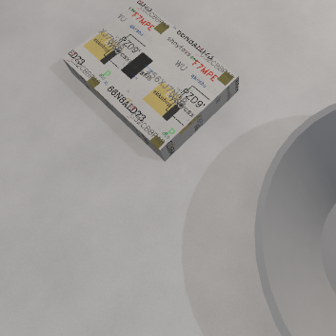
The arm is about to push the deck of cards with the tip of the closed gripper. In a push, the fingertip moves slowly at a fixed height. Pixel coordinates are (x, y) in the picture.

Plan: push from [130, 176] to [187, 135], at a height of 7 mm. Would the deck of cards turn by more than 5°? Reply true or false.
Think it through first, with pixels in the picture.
In the picture, it goes mostly right.
The center of mass is at [151, 74].
The push's line passes below the center of mass.
Pushing right, below the center of mass, turns it counterclockwise.
Answer: true
